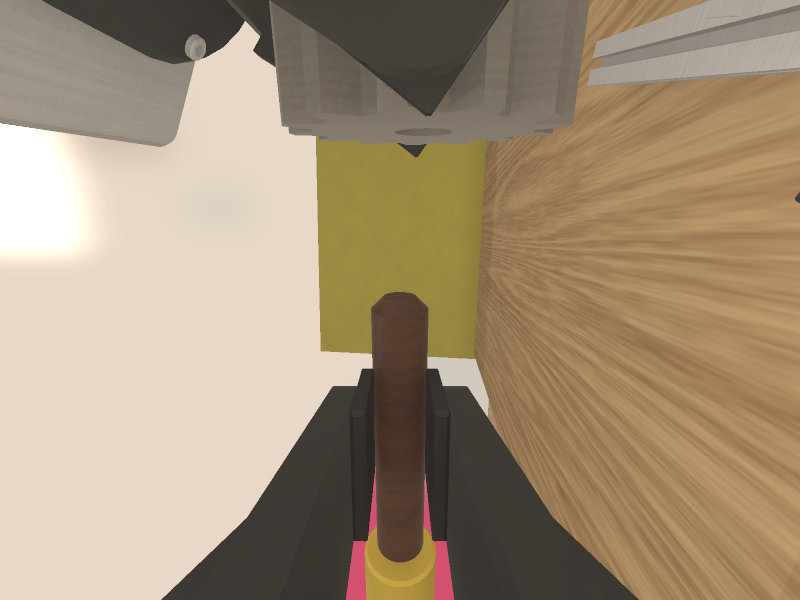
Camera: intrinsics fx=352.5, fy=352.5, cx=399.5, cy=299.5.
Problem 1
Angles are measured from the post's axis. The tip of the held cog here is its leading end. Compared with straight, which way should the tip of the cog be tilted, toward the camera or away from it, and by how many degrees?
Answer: Toward the camera, 1.7°

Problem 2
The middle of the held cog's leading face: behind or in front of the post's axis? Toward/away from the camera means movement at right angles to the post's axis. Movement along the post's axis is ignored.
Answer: Behind

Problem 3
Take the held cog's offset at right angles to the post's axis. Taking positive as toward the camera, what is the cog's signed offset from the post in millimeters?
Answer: -18.1 mm

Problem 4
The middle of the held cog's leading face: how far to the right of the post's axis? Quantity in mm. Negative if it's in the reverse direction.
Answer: 3.9

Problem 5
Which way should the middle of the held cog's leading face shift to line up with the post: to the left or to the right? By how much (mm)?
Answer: 3.9 mm left

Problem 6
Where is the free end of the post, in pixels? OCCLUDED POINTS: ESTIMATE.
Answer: (399, 296)

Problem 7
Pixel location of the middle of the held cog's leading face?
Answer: (423, 132)

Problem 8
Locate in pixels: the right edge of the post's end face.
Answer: (416, 296)

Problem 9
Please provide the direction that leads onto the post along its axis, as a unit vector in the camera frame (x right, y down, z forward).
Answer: [0.00, 0.96, 0.29]

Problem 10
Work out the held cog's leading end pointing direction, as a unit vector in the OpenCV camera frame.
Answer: [0.00, 0.95, 0.32]

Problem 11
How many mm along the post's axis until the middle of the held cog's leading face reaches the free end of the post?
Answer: 27.0 mm
